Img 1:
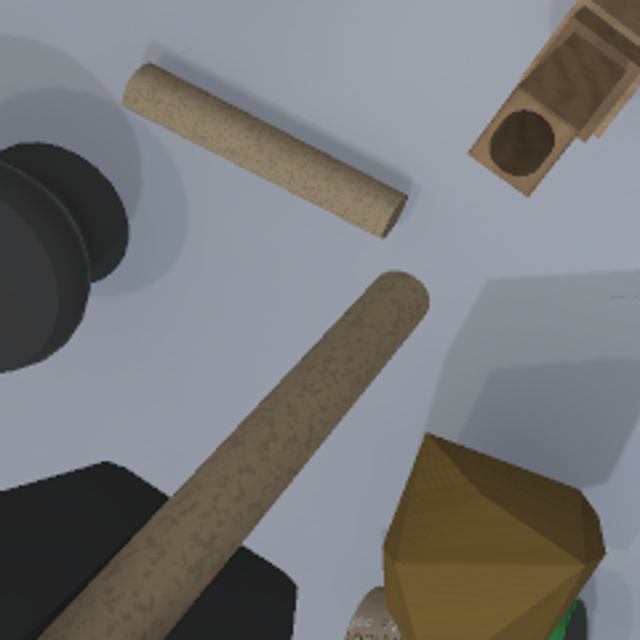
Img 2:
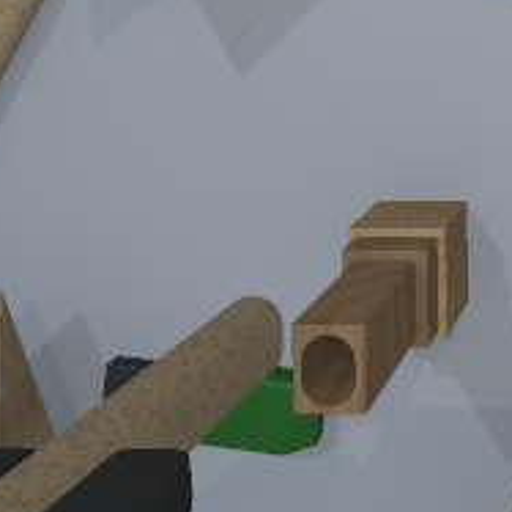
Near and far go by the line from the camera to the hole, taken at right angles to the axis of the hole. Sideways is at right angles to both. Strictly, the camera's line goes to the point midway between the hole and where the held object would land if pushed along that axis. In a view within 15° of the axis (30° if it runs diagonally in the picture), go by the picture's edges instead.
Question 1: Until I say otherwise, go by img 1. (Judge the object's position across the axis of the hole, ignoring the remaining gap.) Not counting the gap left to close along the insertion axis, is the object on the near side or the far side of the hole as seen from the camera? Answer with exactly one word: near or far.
far
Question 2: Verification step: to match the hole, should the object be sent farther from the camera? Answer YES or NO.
NO
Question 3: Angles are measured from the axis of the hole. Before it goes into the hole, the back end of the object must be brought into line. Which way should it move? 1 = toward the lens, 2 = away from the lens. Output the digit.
1
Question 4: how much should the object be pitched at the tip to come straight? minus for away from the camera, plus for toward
-3°
